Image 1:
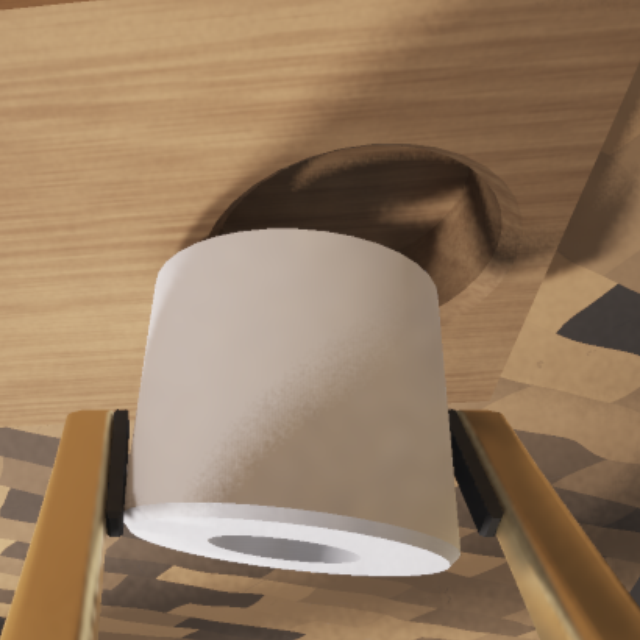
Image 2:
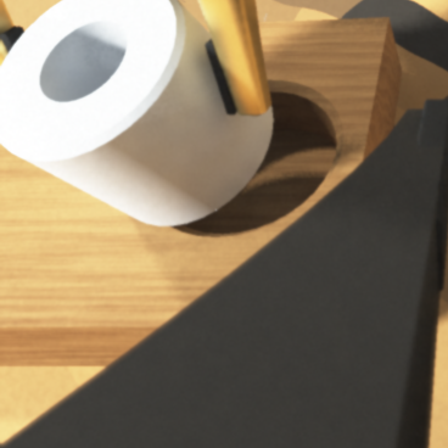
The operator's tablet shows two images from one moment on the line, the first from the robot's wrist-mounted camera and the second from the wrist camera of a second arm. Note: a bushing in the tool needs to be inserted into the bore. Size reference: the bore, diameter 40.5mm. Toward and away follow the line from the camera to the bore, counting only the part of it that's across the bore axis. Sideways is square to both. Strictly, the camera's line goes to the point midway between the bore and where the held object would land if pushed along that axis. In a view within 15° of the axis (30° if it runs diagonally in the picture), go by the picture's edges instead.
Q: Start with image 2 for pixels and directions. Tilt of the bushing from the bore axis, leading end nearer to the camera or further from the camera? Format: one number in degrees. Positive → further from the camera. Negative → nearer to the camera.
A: 4
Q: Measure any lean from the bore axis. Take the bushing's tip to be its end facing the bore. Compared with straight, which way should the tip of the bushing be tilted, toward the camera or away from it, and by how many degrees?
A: Toward the camera, 4°
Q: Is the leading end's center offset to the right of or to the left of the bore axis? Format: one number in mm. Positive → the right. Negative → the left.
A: -8.4
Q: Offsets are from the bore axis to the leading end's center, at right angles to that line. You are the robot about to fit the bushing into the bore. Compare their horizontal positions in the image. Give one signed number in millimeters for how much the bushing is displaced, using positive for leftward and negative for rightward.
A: +8.4 mm
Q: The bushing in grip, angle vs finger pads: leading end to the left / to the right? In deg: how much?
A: Right, 7°
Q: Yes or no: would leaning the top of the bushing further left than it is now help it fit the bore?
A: no
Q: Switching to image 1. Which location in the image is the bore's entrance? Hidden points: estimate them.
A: (356, 264)
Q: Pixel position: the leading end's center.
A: (291, 301)
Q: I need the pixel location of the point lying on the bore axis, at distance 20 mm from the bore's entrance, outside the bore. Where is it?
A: (387, 388)
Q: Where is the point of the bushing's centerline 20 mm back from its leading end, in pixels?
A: (286, 445)
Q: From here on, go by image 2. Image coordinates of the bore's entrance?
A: (244, 151)
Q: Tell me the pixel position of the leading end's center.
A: (191, 142)
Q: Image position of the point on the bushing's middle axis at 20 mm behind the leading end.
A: (129, 95)
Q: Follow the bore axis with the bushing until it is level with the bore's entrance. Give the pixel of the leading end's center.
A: (200, 156)
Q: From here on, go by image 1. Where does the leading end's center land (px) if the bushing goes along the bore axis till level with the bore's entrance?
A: (287, 275)
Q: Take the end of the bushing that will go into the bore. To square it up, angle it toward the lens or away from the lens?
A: Away from the lens
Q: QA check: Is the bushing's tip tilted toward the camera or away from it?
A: The tip is tilted 10° toward the camera.
